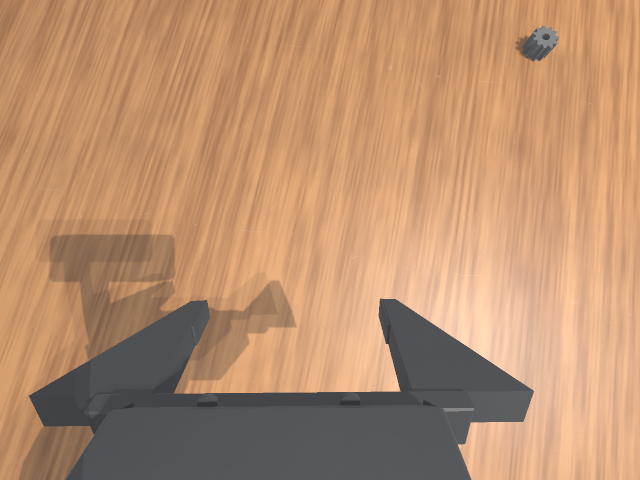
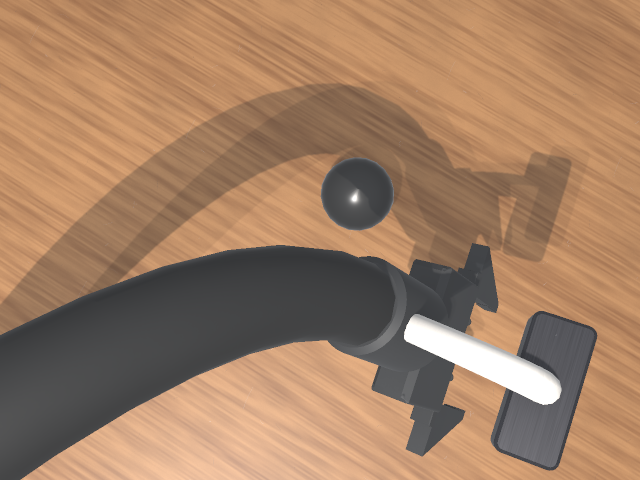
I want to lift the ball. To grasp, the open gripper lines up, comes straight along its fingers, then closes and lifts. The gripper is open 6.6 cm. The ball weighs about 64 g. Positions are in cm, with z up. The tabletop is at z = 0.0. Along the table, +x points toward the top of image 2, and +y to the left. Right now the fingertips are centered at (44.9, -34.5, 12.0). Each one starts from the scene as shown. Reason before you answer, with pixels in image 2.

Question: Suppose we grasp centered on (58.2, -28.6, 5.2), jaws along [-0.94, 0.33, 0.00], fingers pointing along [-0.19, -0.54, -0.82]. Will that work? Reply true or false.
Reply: Open fingertips: (360, 223) and (387, 145)
Their height above the table: 5.2 cm
Way in: clear.
The fingers overlap it by 1.1 cm from their tips.
They meet a corner or a slope.
That's too steep for friction to hold.
Answer: false

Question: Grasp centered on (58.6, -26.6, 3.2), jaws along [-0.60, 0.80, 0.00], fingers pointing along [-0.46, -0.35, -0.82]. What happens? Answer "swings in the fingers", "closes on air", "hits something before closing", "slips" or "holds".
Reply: Open fingertips: (314, 209) and (379, 161)
Their height above the table: 3.2 cm
Way in: clear.
The fingers overlap it by 2.1 cm from their tips.
Width at the pads: 5.5 cm
Once gripped, the pads press on it about 20° from head-on.
Weight: about 64 g
Center of mass: (357, 194)
The pads can hold that.
Answer: holds
